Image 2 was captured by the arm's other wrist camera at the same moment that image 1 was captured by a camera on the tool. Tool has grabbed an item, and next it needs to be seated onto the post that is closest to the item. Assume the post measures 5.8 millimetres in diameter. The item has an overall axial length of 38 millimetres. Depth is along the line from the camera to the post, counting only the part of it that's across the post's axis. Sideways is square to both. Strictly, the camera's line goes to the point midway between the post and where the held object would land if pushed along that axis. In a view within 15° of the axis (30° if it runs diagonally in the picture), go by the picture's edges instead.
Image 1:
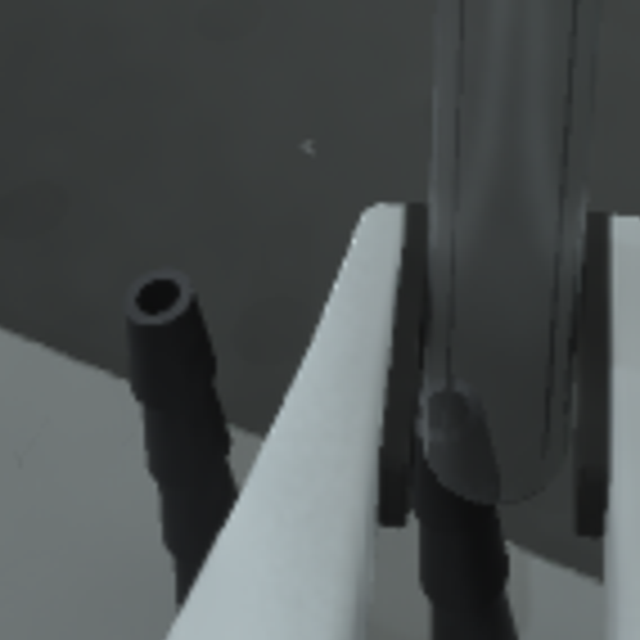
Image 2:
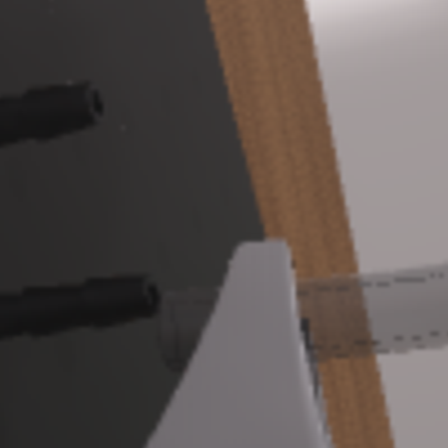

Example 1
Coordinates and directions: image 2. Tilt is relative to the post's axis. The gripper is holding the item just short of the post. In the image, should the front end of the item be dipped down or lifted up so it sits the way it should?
down
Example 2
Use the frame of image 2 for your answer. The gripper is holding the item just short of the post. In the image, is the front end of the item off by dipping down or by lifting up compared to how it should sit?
up
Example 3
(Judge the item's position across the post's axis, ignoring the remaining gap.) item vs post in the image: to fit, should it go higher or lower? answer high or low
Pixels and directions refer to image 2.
high
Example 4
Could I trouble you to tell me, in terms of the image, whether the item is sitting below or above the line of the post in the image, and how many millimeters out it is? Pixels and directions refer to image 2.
Below, 4.2 mm
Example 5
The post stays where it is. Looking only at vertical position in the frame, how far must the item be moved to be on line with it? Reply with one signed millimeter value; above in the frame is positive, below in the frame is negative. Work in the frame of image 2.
+4.2 mm
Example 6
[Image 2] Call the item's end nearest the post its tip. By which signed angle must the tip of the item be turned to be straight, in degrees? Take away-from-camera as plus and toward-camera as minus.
+4°
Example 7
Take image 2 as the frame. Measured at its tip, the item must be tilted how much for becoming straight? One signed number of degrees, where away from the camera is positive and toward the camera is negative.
+4°
